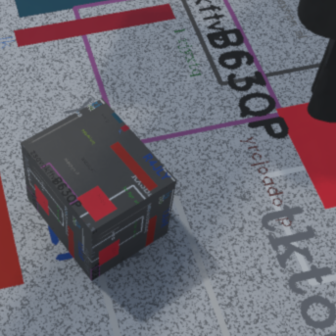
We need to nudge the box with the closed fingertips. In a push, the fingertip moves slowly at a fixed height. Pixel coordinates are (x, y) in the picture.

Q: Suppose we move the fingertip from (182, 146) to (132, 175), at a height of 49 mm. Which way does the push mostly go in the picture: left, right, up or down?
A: left

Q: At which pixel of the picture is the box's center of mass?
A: (96, 189)

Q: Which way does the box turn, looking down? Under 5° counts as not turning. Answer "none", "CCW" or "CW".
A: CW
